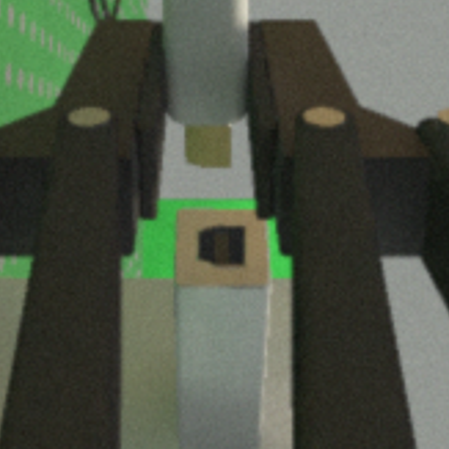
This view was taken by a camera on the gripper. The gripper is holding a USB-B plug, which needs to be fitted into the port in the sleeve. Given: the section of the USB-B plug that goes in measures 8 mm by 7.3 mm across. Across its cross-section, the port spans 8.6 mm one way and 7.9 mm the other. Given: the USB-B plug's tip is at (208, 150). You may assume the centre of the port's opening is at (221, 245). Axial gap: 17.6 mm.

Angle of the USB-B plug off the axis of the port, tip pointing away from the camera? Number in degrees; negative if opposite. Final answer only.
0
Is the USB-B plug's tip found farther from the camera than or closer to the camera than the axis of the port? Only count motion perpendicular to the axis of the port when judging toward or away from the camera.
Farther
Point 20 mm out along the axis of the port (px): (223, 162)
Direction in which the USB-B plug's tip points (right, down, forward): [0.01, 0.81, 0.59]
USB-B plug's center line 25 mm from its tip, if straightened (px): (208, 30)
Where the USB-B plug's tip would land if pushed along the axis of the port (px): (208, 222)
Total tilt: 1°
